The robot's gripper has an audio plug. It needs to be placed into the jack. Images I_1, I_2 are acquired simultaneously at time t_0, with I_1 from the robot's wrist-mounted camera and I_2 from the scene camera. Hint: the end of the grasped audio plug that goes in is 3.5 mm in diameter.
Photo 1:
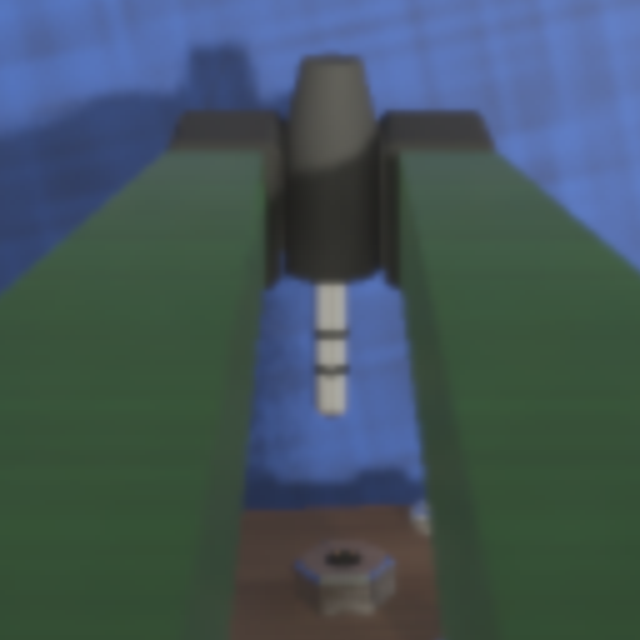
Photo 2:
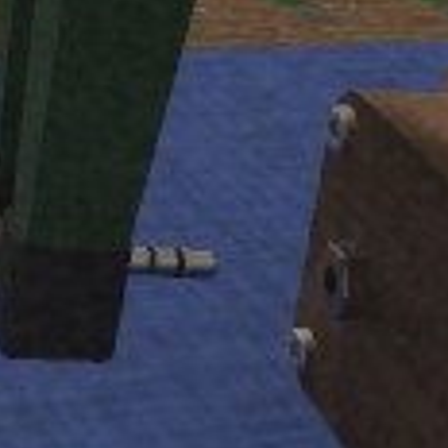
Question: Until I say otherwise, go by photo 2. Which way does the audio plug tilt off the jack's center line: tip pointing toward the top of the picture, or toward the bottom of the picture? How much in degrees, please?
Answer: down, 3°
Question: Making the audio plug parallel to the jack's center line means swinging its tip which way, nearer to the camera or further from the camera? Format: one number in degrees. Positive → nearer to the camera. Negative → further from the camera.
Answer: -1
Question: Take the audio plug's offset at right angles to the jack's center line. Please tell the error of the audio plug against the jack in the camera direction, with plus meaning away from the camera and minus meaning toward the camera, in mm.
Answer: -1.5 mm
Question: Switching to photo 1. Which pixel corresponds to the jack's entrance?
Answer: [343, 559]
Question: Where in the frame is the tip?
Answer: [331, 411]
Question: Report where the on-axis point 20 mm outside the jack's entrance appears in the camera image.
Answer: [335, 363]
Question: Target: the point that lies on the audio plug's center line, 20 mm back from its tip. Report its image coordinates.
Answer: [331, 208]
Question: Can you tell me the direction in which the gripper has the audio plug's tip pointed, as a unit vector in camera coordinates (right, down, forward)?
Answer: [0.00, 0.98, 0.19]
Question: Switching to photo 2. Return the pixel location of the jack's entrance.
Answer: [330, 279]
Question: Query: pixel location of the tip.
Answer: [213, 265]
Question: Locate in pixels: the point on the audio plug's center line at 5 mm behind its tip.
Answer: [174, 263]
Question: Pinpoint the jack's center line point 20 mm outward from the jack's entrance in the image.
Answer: [177, 279]
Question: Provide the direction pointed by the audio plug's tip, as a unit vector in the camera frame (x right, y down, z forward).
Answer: [0.98, 0.07, 0.19]
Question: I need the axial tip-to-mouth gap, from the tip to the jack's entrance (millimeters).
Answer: 15.9 mm
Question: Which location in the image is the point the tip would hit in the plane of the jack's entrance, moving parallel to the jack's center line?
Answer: [334, 265]
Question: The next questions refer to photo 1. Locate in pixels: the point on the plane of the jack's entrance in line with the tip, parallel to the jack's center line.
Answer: [338, 569]
